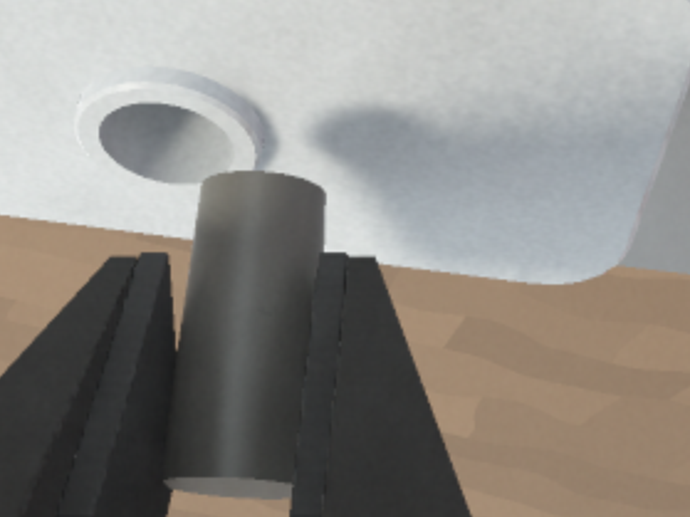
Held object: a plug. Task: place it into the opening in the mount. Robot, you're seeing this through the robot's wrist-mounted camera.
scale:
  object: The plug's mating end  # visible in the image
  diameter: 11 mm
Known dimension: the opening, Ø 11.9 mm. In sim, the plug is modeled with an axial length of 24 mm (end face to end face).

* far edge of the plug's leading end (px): (256, 208)
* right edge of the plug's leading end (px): (325, 197)

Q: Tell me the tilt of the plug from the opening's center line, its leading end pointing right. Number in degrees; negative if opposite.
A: -6.2
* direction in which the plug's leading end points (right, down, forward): [0.05, -0.93, 0.36]
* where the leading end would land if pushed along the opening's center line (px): (277, 118)

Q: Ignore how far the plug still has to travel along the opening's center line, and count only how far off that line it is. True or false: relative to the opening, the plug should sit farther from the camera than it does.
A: True

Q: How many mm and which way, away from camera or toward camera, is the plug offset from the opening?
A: 7.2 mm toward the camera.

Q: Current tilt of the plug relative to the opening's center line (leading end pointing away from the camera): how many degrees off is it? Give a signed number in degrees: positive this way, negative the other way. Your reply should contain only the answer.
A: -15.6

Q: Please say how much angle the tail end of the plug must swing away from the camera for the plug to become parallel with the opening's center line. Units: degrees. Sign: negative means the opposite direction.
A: -15.6
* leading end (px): (263, 191)
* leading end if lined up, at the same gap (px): (149, 216)

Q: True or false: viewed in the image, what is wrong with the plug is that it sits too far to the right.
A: True
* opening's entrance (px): (166, 145)
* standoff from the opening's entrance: 7.4 mm
